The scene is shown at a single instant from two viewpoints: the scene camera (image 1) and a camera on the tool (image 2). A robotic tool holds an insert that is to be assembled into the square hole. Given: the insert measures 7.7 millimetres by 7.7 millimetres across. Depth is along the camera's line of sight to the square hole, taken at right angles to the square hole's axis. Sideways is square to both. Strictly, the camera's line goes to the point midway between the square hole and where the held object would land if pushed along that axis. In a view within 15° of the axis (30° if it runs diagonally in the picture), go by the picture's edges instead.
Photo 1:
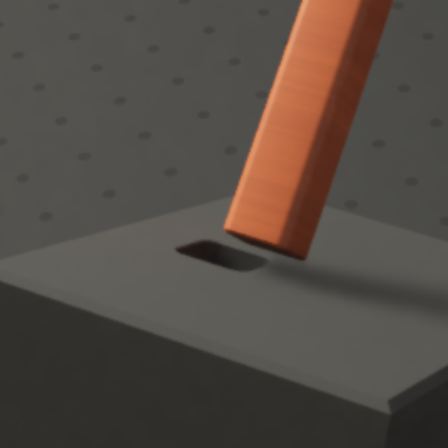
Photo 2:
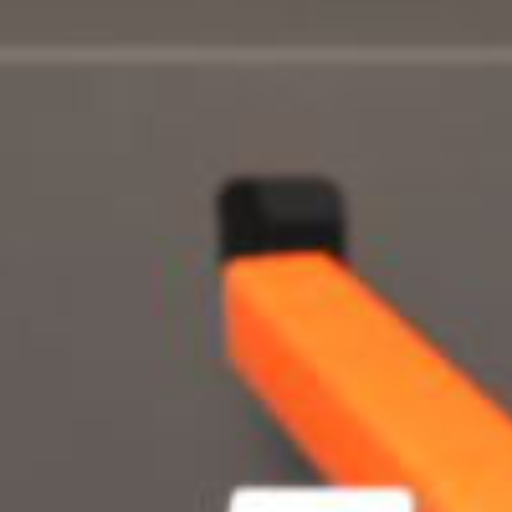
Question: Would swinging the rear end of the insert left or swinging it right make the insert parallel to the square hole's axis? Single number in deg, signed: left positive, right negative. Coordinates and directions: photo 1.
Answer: 8.1
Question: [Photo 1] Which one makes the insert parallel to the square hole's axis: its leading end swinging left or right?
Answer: right
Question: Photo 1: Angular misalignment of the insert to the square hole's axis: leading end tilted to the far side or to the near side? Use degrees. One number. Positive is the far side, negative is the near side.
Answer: -18.8
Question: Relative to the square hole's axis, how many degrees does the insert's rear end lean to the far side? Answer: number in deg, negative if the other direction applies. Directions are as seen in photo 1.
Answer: 18.8
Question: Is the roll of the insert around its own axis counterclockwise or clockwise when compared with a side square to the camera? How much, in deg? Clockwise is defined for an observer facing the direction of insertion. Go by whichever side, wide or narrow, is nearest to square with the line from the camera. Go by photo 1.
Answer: clockwise, 22.7°
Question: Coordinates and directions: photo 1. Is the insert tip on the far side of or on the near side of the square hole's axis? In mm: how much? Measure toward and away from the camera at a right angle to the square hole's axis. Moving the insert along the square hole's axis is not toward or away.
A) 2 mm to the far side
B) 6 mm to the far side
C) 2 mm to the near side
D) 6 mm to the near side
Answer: C
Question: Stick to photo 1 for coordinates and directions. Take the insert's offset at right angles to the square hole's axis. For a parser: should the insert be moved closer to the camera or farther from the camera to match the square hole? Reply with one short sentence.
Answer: It should be moved farther from the camera.
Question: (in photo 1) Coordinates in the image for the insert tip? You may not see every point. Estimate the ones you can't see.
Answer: (264,246)
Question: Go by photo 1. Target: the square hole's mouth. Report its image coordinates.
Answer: (224,255)
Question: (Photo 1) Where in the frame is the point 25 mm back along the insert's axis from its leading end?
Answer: (339,26)
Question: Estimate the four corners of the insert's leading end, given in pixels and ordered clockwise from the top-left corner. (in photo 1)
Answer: (219,229), (284,249), (308,263), (245,243)
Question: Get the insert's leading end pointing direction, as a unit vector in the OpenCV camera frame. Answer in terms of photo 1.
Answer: [-0.33, 0.93, -0.19]
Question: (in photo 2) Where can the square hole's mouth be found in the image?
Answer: (282,241)
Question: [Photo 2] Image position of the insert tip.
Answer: (279,311)
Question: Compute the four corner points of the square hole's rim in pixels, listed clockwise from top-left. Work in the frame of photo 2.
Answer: (216,178), (343,178), (347,302), (223,302)
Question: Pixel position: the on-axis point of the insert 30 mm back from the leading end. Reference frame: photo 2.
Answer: (411,449)
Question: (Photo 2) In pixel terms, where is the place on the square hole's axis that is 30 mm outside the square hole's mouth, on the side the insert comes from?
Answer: (229,375)
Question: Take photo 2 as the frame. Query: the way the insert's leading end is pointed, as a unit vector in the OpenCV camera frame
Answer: [-0.35, -0.39, 0.85]
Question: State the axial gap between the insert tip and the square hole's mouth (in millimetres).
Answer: 2 mm
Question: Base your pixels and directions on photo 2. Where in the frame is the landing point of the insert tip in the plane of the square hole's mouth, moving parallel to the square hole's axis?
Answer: (283,302)
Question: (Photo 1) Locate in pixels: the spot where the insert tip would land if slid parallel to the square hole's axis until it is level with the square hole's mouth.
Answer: (260,266)
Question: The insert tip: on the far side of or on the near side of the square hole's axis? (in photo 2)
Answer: far side
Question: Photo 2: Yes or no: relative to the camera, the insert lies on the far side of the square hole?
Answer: Yes
